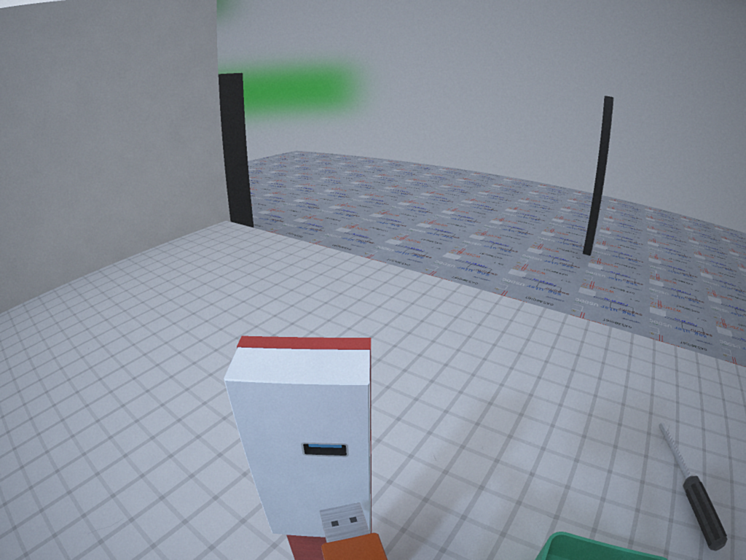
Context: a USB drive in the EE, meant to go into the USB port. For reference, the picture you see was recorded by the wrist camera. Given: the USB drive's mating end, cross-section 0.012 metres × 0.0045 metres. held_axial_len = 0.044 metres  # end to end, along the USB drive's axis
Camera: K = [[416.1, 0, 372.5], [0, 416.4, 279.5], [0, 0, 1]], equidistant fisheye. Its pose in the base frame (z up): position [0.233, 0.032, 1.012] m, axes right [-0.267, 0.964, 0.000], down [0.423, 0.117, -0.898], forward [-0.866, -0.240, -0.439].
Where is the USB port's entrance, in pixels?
(325, 449)

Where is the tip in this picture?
(340, 509)

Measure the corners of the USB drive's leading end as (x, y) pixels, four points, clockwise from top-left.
(319, 509), (359, 501), (360, 509), (320, 517)

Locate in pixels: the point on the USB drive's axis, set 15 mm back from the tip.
(352, 552)

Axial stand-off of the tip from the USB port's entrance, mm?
12.4 mm

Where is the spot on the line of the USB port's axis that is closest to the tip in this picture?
(321, 483)

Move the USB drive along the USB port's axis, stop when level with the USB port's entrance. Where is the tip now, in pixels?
(342, 477)

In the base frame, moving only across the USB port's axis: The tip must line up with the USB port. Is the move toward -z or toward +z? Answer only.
+z

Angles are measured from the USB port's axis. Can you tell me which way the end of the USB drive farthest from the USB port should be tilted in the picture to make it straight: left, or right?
Left

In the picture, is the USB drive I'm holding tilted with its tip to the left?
Yes

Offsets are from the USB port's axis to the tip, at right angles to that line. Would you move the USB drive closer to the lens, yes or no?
Yes

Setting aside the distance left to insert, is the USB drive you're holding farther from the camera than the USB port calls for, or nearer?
Farther

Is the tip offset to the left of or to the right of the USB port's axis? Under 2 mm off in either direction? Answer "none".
right

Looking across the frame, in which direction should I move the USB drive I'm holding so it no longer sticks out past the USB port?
To the left.

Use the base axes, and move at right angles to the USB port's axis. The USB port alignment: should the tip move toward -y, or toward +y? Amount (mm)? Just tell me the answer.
-y, 4.2 mm

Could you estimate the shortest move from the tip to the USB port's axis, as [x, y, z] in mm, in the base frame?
[1.2, -4.2, 13.4]

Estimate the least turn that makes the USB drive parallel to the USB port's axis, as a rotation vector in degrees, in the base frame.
[0, 0, -16]
